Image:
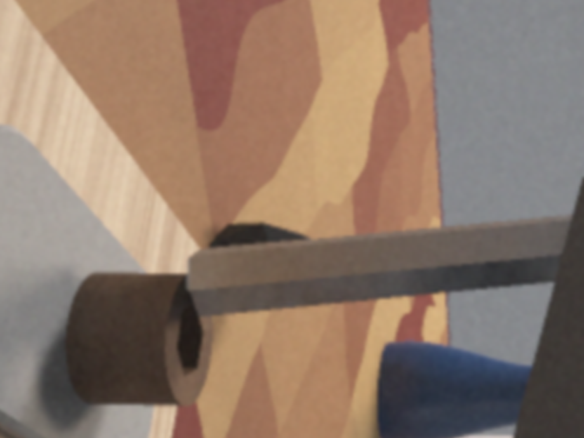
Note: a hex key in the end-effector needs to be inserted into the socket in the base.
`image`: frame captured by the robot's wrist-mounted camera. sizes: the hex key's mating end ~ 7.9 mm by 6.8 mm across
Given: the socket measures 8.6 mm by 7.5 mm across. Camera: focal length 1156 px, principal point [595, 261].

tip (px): [194, 283]
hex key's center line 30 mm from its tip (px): [468, 257]
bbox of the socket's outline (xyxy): [176, 304, 203, 375]
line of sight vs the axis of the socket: 70°
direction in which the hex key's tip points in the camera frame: [-0.99, 0.10, -0.07]
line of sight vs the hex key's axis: 75°
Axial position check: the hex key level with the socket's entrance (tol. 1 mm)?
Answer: yes
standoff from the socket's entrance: 1 mm
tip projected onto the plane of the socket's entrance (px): [189, 283]
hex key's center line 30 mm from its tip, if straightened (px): [467, 287]
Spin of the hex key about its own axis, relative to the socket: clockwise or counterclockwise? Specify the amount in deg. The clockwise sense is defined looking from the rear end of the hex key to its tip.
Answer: counterclockwise, 5°
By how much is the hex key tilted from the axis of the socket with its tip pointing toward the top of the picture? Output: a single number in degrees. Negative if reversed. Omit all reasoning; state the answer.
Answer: -7
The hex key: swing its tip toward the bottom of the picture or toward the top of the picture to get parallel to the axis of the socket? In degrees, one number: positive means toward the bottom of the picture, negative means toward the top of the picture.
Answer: -7
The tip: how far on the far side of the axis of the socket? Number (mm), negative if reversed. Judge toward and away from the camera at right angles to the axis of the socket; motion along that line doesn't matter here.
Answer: -1
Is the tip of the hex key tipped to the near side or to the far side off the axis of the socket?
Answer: near side
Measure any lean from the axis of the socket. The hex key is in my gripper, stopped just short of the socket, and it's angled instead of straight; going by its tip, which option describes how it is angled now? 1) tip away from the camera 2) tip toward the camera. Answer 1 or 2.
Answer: 2
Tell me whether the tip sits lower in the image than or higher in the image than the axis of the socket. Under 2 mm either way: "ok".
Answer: higher
